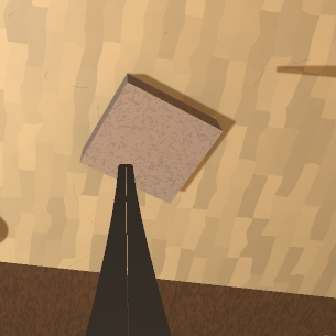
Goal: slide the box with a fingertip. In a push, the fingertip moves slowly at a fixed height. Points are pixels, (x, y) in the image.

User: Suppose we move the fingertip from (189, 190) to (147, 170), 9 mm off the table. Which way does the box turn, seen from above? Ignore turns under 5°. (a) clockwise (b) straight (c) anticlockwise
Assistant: a
